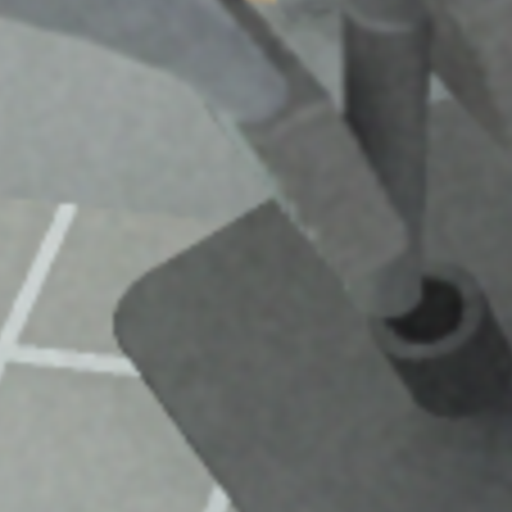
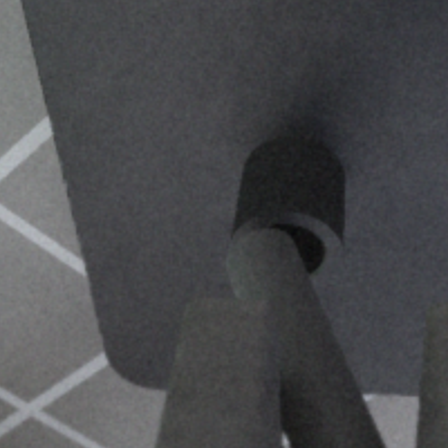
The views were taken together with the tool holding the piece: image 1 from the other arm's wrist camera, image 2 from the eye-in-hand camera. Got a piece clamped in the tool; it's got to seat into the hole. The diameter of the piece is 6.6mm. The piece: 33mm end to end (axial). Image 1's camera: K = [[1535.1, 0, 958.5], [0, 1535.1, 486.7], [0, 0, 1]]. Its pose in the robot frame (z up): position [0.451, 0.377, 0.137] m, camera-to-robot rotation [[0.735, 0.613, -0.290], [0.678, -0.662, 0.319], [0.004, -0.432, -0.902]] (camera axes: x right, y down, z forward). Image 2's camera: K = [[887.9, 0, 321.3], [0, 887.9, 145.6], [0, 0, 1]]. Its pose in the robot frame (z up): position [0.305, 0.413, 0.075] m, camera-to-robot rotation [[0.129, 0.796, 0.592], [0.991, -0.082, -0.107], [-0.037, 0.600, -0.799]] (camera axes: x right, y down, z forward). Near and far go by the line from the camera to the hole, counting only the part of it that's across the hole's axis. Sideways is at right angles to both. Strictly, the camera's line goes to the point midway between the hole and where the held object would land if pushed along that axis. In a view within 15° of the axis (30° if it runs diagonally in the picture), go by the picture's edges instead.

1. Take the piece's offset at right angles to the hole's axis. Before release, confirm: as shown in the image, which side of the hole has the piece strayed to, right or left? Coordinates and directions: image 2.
Left
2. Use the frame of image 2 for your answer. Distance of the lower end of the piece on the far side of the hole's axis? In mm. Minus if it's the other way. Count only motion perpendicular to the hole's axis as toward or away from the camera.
-2
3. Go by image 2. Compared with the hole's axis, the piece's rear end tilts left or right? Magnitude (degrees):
Right, 21°
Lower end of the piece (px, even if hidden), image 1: [383, 293]
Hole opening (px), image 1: [425, 309]
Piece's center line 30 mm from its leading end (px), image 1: [387, 27]
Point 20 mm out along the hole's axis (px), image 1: [349, 178]
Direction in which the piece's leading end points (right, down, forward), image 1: [-0.29, 0.60, 0.75]
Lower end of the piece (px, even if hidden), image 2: [259, 253]
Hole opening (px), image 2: [286, 254]
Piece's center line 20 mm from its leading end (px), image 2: [331, 432]
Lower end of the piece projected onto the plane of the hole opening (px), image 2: [261, 236]
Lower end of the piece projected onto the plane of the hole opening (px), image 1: [391, 306]
